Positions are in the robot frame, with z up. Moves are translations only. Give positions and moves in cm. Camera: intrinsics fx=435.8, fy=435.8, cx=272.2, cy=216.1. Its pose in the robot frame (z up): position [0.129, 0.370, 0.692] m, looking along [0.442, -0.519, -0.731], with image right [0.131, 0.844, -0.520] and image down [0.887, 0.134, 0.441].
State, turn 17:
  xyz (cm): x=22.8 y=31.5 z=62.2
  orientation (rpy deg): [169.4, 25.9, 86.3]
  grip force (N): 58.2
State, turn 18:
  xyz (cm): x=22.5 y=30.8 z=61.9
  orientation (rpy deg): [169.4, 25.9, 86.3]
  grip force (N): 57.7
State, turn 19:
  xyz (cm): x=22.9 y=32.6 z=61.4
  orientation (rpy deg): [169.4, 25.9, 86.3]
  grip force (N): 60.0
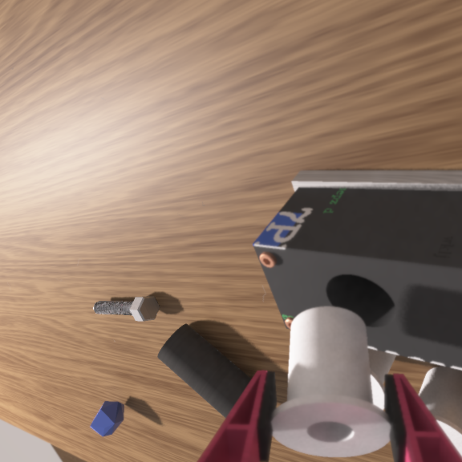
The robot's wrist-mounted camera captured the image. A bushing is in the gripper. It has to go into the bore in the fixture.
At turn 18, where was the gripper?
x=22.5 y=30.8 z=61.9

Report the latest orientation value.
[169.4, 25.9, 86.3]

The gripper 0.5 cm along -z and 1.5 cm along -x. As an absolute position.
x=21.4 y=32.6 z=60.9

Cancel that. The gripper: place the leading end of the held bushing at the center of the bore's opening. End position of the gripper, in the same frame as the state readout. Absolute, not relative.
x=22.5 y=33.2 z=60.1
